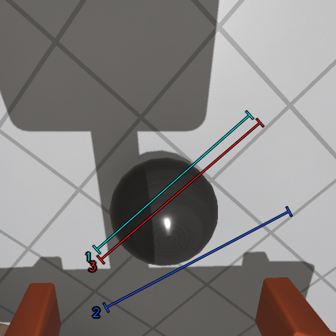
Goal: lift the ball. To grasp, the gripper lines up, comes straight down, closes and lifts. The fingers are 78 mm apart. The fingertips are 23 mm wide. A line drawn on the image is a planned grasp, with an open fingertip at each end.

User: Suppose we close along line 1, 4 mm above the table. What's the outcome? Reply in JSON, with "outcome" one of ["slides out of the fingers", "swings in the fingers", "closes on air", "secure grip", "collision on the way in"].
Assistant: {"outcome": "secure grip"}
